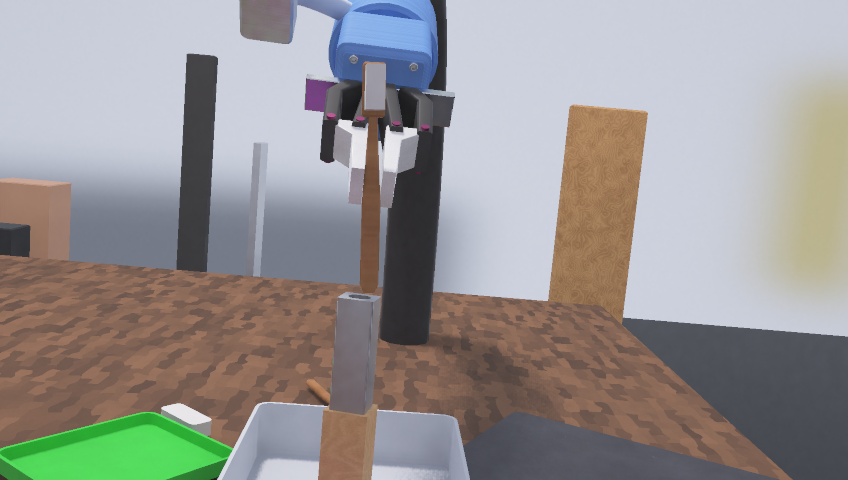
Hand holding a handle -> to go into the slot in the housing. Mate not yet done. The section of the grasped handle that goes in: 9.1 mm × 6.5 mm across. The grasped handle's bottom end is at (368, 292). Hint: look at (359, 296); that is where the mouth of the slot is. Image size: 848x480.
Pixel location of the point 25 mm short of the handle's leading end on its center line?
(370, 241)
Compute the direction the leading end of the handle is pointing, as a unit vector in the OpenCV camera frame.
[-0.03, 1.00, 0.09]
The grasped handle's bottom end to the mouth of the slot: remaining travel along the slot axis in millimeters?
2.4 mm
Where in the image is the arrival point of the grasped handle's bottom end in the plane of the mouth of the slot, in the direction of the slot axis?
(368, 297)
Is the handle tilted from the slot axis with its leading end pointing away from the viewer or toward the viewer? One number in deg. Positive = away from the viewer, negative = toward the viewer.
-3
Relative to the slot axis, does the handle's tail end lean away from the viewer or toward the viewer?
away
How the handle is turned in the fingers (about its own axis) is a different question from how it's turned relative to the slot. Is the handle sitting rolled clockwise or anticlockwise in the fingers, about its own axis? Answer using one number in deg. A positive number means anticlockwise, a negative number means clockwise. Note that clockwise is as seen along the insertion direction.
4
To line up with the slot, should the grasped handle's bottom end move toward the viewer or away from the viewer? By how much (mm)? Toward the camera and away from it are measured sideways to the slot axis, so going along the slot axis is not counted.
Unclear from this view: somewhere between 7.0 mm toward and 4.0 mm away. I'd look again from closer, or from another side.
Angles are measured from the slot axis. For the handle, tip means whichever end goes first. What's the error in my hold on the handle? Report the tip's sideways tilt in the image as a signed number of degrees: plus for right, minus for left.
3°
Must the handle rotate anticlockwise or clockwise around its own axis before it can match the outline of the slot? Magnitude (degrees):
20° clockwise
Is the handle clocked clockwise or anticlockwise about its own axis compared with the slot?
anticlockwise
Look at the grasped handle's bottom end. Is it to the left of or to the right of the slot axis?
right
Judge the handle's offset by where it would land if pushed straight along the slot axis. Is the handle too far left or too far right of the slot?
right
